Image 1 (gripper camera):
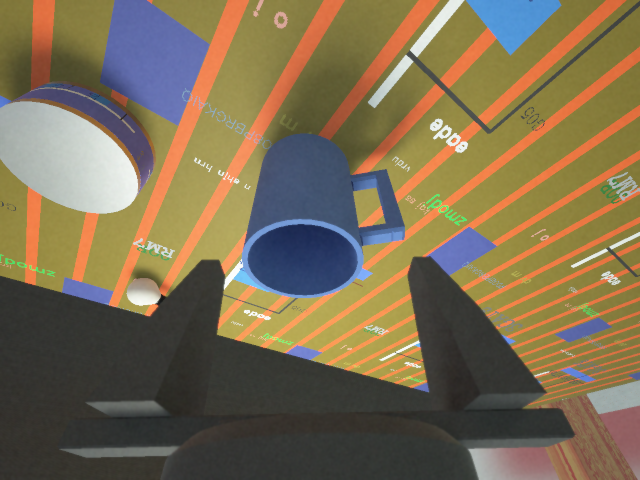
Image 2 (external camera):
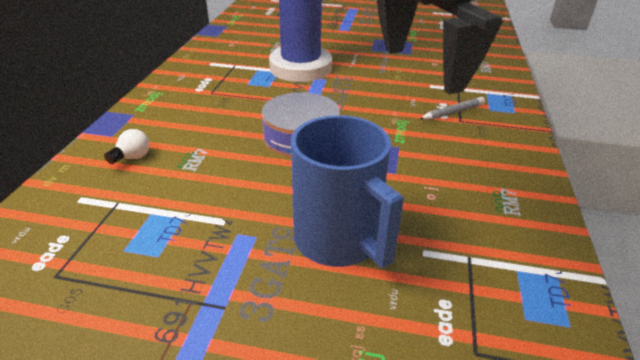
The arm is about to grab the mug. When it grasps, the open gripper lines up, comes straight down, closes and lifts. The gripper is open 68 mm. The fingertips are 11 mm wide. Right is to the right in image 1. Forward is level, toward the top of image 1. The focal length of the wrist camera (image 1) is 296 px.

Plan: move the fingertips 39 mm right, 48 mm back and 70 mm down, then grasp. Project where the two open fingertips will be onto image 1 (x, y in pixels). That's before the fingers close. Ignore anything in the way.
[323, 229] and [428, 227]

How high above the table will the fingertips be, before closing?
77 mm

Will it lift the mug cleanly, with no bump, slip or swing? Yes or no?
Yes

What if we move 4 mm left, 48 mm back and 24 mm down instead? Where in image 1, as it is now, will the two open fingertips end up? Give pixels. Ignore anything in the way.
[245, 290] and [372, 288]

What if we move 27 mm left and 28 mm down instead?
[173, 217] and [333, 215]

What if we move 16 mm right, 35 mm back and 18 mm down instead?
[279, 283] and [418, 281]

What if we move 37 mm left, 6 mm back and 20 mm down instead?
[147, 241] and [309, 239]

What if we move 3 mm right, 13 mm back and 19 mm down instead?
[244, 253] and [399, 251]

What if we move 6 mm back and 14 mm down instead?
[232, 250] and [399, 247]

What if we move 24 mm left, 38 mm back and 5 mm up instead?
[184, 331] and [339, 329]

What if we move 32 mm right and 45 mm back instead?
[312, 327] and [456, 325]
